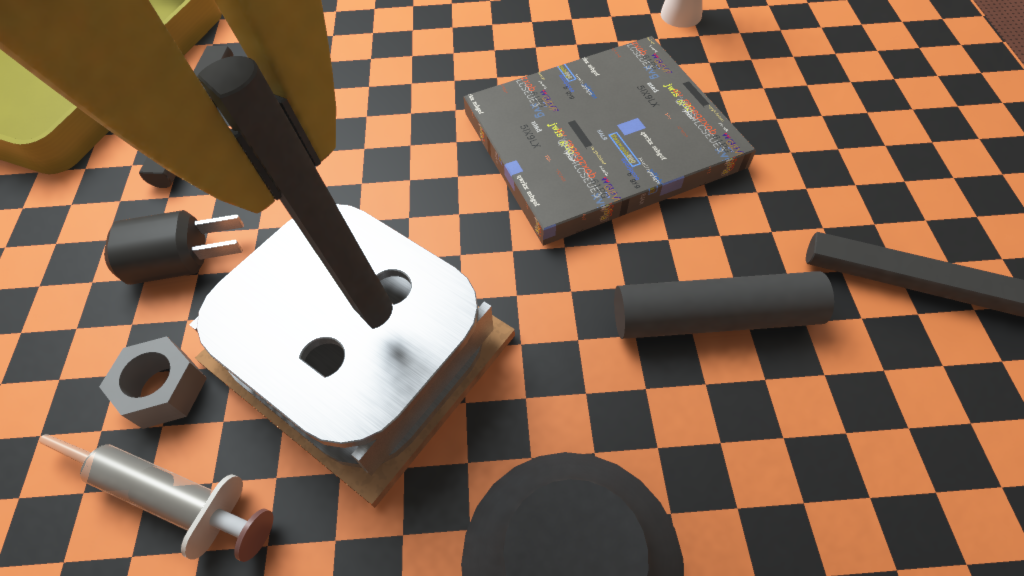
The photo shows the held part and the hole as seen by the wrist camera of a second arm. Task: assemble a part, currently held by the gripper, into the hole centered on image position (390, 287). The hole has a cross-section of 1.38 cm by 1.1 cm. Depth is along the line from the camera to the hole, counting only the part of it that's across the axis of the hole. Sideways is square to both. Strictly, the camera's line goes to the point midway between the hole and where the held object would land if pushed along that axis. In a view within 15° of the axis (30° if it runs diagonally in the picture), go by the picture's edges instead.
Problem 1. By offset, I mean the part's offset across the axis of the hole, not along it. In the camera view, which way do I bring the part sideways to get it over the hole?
To the right
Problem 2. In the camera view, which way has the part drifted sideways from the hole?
To the left
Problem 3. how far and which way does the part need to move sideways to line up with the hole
7.9 mm right
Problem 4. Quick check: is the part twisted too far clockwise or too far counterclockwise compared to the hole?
clockwise
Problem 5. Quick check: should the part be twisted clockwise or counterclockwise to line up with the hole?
counterclockwise
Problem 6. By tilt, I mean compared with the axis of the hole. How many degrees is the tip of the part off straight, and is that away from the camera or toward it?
6°, toward the camera
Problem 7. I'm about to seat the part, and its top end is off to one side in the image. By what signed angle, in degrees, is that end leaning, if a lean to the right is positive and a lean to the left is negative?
-5°
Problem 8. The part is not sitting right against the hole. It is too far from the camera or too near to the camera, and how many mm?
Too near to the camera, by 14.4 mm.
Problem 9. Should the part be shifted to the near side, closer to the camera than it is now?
No
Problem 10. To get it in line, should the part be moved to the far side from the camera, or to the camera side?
To the far side from the camera, 14.4 mm.
